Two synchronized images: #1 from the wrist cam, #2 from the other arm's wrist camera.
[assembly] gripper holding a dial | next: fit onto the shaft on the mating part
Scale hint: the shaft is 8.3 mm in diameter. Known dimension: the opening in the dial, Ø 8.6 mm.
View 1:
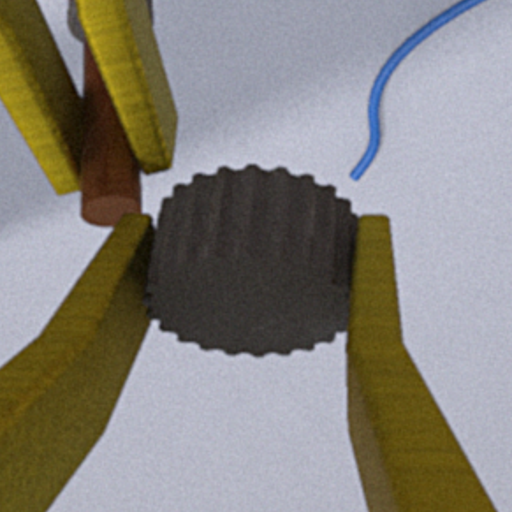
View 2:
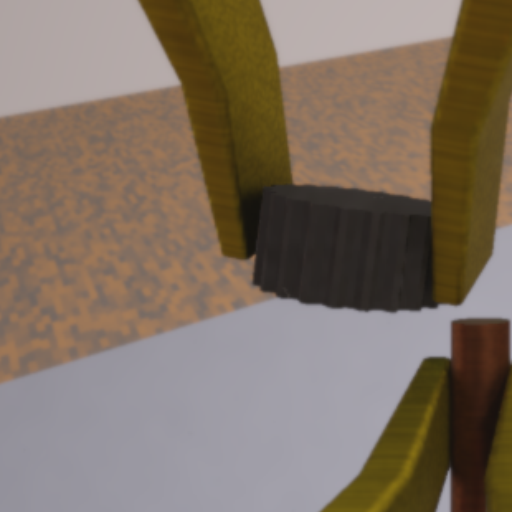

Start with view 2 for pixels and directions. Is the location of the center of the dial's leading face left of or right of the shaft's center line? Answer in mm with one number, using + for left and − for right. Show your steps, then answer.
Leading end at (353, 289), shaft at (480, 320)
Gap along the axis ≈ 4.1 mm
Pushed straight on, it lands at (353, 317)
Its miss has a component of 127.0 px left
Scale that way ≈ 7.24 px/mm
Offset = 127.0 / 7.24 = 17.5 mm
So: 17.5
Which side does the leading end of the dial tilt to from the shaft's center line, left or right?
left
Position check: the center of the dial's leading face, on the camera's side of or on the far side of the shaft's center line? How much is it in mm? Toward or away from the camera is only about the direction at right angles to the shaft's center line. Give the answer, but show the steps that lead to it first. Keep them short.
View 2: leading end at (353, 289), shaft at (480, 320)
View 1: leading end at (259, 223), shaft at (111, 212)
Let g be the gap along the axis, d the offset away from view 2's camera, and s the offset to the right in view 2
s ≈ -17.5 mm
In view 2 it looks 4.9 mm out along the axis: 0.99 g + 0.11 d + 0.01 s = 4.9
In view 1 it looks 19.5 mm across the axis (right is positive): 0.55 d - 0.83 s = 19.5
Solving: g = 4.1 mm, d = 9.0 mm
So: 9.0 mm to the far side
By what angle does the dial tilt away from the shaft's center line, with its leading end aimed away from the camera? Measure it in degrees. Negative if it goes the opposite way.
7
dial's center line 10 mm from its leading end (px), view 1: (253, 288)
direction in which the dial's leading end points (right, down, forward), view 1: [-0.01, -0.74, 0.67]
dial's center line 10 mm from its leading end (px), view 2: (362, 220)
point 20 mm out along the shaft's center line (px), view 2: (480, 177)
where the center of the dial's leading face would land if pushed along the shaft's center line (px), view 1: (256, 197)
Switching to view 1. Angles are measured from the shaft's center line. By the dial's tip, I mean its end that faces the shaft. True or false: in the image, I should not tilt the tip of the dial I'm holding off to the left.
False
